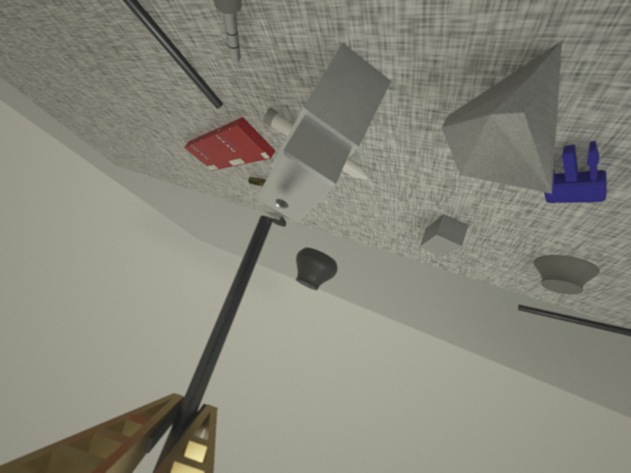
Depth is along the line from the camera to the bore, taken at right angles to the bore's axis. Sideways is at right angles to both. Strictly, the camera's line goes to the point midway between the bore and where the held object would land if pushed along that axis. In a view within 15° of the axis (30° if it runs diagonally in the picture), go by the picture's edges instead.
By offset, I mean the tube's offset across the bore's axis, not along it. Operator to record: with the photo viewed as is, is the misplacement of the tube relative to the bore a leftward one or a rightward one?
Leftward
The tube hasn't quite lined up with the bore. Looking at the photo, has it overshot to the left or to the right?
It has overshot to the left.
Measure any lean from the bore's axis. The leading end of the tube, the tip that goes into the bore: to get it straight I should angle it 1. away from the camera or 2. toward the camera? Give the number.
1
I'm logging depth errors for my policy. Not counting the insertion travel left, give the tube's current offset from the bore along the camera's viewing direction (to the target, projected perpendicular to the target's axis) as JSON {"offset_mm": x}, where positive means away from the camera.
{"offset_mm": 2}
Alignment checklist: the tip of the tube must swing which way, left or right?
right
